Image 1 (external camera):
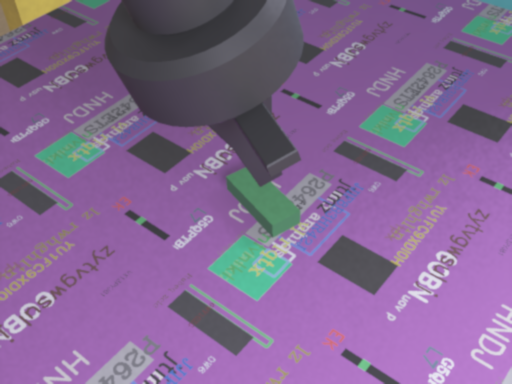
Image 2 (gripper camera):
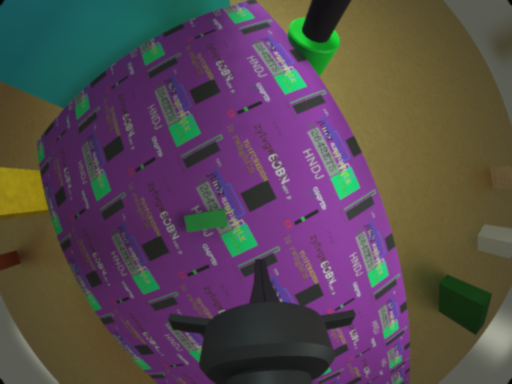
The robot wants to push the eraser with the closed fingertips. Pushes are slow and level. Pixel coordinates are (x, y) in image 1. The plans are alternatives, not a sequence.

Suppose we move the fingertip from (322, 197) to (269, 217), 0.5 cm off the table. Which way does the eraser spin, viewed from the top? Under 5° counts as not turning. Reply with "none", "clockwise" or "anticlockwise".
clockwise

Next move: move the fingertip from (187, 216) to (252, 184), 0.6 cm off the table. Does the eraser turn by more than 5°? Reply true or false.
true

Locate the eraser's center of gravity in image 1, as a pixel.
(262, 199)

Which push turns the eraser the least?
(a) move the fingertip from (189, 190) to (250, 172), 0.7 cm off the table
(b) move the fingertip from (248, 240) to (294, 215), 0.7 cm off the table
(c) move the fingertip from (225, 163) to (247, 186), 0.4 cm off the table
(c)

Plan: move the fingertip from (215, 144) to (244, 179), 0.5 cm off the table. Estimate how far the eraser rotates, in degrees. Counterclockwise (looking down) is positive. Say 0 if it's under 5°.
0

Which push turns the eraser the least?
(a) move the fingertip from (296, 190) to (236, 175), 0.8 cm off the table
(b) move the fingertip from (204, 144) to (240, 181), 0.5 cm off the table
(b)

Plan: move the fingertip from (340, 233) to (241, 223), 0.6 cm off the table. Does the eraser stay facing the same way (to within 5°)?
No

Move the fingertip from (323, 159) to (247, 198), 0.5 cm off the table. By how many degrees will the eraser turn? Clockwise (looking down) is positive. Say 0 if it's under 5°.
-46

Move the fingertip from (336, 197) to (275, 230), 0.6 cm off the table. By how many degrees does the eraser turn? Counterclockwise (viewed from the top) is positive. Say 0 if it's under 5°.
-41

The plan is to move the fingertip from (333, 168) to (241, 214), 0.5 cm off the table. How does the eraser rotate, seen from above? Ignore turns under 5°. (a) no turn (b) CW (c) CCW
b
